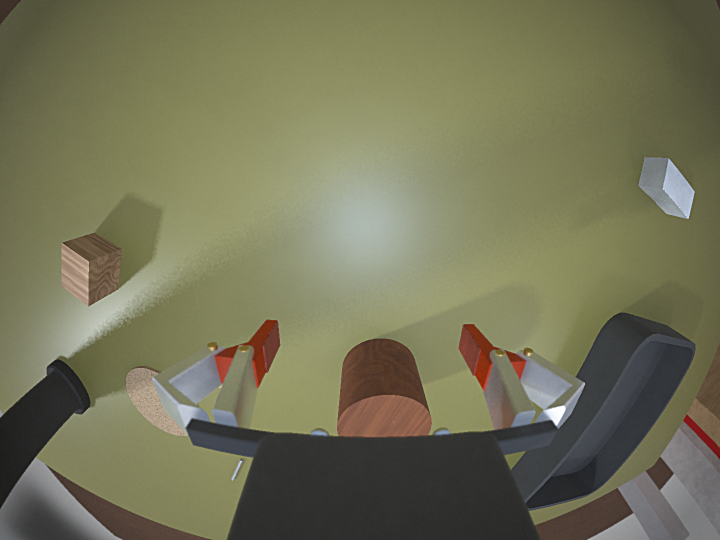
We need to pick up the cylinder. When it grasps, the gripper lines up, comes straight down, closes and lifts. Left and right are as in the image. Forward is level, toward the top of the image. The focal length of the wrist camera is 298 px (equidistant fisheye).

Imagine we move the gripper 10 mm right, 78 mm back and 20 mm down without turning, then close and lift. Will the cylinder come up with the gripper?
Yes.
